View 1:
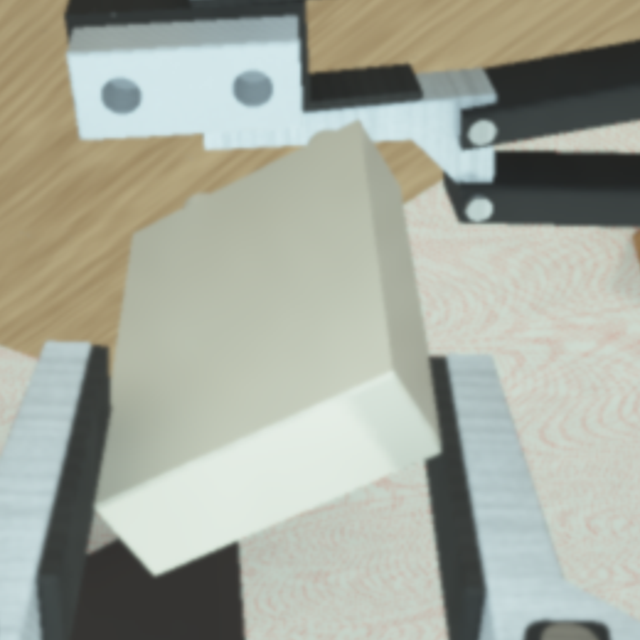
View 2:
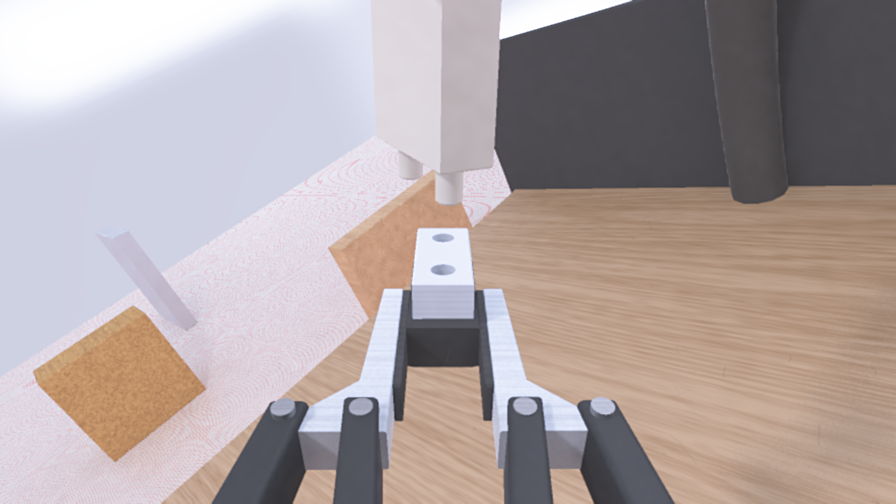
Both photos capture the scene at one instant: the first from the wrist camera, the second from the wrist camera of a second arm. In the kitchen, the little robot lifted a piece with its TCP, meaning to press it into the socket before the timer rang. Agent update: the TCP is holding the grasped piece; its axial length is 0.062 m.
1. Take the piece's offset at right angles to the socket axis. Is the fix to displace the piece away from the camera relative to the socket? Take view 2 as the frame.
Yes

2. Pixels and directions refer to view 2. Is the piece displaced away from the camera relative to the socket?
No

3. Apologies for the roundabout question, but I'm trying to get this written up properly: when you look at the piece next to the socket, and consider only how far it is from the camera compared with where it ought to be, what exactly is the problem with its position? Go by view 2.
It's too close to the camera

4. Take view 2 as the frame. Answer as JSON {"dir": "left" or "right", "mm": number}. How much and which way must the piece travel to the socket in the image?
{"dir": "right", "mm": 3.4}

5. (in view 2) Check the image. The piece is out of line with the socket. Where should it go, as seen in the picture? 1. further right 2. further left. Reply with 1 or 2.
1

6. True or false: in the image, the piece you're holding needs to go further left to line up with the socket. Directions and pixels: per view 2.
False
